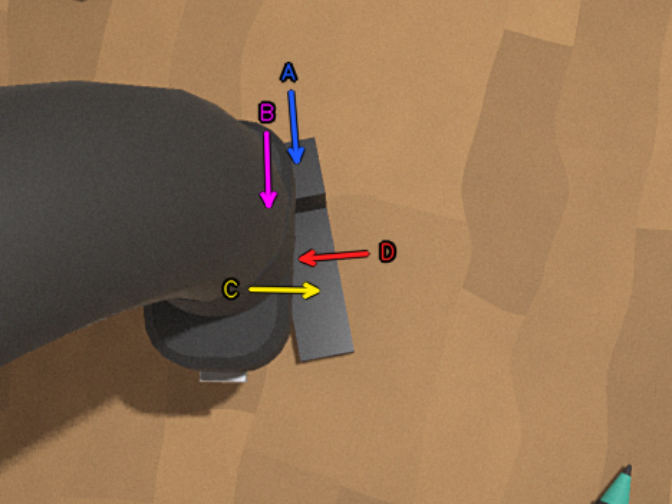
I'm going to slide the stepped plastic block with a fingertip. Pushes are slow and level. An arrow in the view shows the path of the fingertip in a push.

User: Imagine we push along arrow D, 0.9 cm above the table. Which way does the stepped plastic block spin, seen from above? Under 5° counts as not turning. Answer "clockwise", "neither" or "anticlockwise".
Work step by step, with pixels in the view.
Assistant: The push goes from (366, 253) to (301, 259).
In the view, it goes mostly left.
The center of mass is at (303, 227).
The push's line passes below the center of mass.
Pushing left, below the center of mass, turns it clockwise.
Answer: clockwise
